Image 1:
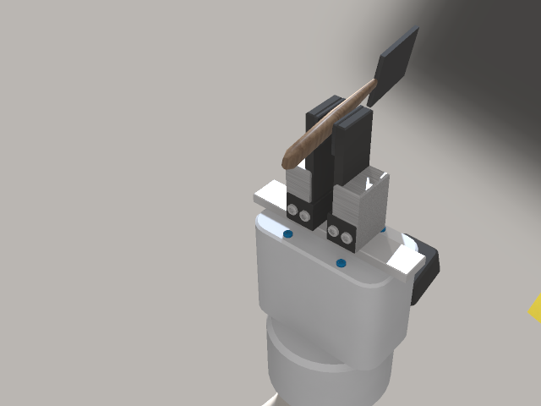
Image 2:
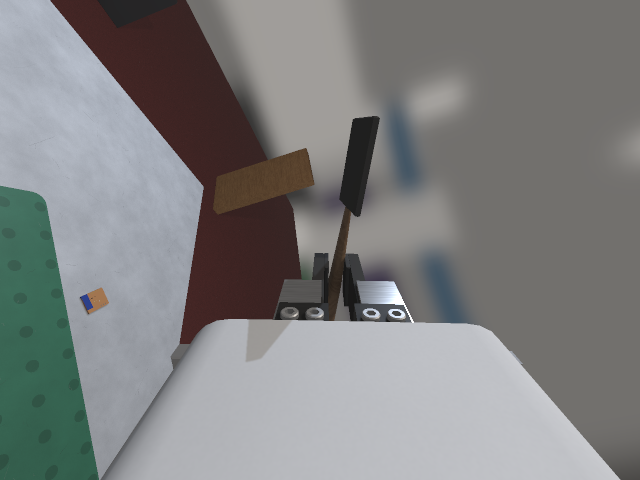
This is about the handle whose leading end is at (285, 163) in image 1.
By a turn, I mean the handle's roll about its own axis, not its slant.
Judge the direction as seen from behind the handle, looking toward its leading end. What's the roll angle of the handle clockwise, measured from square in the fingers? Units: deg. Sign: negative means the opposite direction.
-10.4
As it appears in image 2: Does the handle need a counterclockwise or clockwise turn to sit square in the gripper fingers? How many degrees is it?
Clockwise, 10.4°
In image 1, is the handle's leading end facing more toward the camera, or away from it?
Toward
